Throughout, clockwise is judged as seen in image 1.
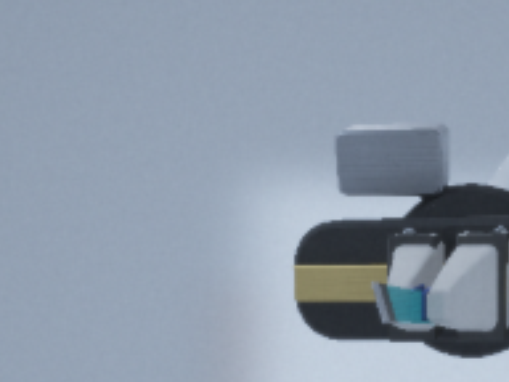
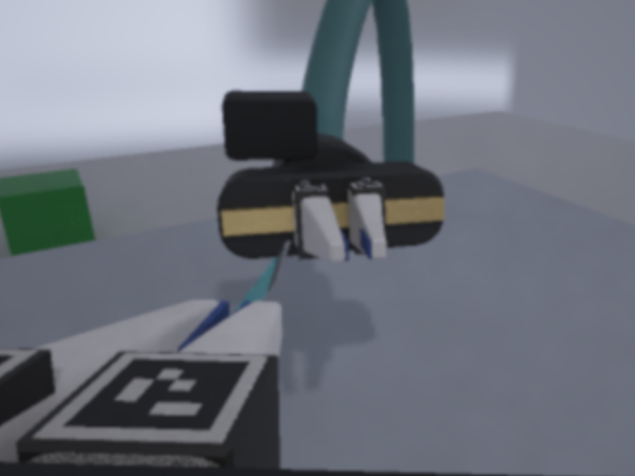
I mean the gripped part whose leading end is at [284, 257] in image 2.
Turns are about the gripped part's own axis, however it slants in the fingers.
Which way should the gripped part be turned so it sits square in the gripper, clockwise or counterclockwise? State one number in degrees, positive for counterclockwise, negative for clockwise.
-18
